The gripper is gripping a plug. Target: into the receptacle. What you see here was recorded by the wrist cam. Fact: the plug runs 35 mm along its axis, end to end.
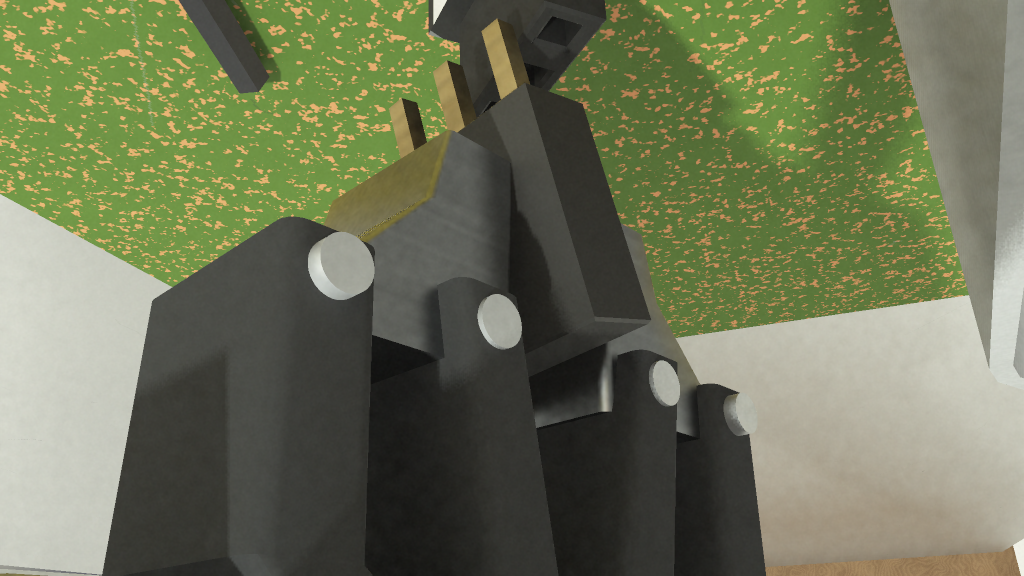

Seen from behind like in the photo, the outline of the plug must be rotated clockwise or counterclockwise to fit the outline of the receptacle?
counterclockwise
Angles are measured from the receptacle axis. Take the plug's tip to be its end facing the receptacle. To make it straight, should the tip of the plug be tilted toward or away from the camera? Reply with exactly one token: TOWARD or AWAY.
AWAY
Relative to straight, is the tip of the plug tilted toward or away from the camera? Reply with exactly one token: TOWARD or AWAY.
TOWARD
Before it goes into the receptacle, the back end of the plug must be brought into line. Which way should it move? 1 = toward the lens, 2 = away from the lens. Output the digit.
1
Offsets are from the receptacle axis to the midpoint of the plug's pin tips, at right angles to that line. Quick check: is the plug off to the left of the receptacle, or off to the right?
It's off to the left.
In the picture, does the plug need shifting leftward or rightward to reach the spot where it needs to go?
It needs shifting rightward.
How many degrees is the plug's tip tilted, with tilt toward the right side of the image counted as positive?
-12.4°
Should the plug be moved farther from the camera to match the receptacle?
Yes
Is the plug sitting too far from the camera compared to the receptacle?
No
